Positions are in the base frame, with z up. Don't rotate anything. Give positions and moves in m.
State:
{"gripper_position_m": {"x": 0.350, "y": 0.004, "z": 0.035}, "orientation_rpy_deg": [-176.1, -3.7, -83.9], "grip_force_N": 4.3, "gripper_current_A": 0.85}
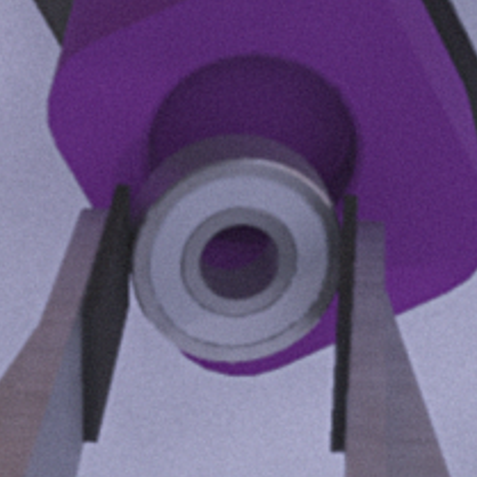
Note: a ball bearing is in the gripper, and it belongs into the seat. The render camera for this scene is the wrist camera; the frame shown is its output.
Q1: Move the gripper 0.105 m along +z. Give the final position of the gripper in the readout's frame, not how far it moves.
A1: {"x": 0.350, "y": 0.004, "z": 0.140}
